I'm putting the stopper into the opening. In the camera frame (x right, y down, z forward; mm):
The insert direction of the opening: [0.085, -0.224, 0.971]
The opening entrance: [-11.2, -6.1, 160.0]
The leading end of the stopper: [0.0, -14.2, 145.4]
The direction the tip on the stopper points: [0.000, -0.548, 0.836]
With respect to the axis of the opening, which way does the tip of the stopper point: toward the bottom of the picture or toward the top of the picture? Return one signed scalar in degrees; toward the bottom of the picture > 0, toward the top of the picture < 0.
-20
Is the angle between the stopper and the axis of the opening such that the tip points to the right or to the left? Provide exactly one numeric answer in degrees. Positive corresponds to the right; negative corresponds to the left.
-5
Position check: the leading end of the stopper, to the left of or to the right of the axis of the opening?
right
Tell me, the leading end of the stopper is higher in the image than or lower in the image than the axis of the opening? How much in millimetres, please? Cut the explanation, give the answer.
higher, 11.2 mm
